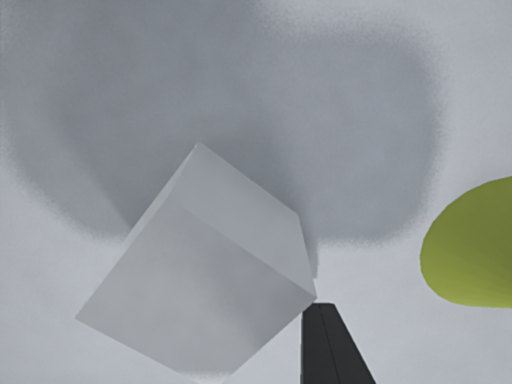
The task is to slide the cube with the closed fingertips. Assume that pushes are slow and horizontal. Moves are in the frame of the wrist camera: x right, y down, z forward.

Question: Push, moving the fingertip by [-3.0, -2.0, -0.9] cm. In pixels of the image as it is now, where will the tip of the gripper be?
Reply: [237, 260]

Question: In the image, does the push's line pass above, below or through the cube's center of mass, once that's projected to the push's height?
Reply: Through it

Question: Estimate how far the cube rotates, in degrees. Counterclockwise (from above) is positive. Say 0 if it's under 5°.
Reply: 0
